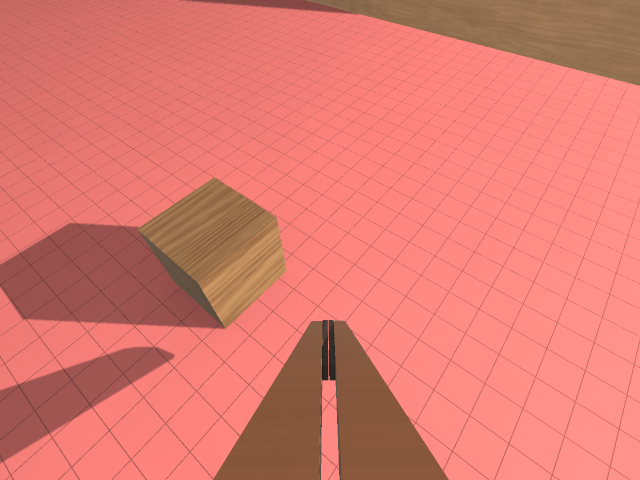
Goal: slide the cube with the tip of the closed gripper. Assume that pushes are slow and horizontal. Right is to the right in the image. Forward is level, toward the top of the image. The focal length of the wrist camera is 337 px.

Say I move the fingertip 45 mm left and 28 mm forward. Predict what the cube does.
It slides, and turns clockwise by about 15° (seen from above).
